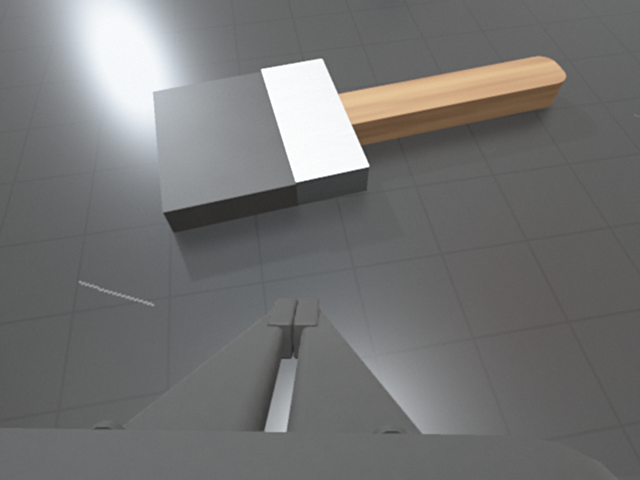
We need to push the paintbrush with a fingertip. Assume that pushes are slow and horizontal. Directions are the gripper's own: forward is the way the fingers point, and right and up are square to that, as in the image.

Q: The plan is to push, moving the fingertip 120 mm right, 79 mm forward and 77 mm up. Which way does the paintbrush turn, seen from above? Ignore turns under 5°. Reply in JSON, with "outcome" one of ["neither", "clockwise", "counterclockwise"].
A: {"outcome": "neither"}
